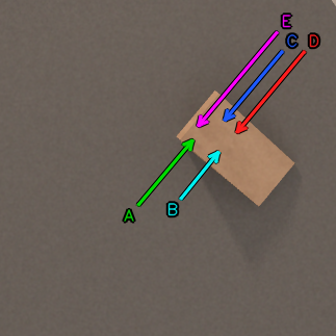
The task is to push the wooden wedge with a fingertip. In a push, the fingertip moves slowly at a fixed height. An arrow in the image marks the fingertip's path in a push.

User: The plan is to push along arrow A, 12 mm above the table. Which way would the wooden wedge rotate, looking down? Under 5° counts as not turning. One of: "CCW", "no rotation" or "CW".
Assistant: CW
